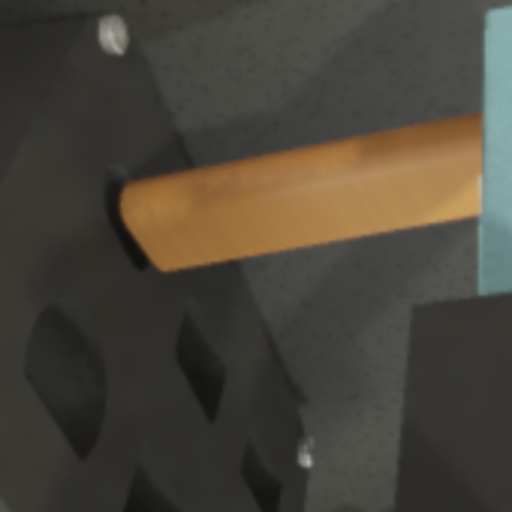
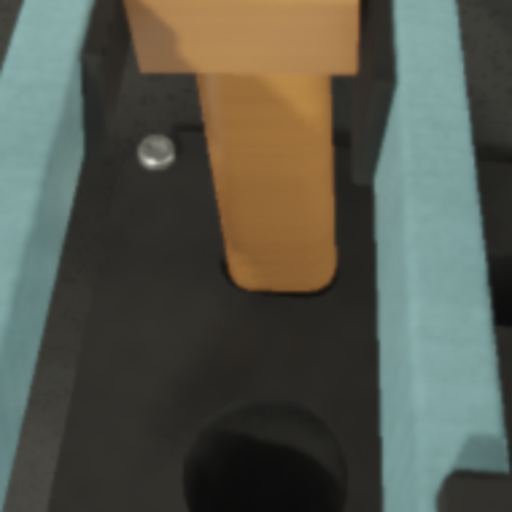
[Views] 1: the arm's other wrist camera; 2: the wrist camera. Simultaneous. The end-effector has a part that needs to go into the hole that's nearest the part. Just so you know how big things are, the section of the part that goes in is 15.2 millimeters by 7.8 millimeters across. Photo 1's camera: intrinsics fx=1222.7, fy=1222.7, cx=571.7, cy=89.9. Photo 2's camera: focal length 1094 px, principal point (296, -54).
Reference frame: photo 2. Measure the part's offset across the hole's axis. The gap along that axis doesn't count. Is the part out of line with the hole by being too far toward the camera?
Yes
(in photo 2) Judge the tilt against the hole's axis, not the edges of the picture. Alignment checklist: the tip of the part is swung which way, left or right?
right
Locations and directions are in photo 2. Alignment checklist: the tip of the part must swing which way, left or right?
left
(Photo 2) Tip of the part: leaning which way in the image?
Right
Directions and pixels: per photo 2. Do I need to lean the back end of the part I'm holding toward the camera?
No.
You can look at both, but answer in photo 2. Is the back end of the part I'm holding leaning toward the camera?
Yes.
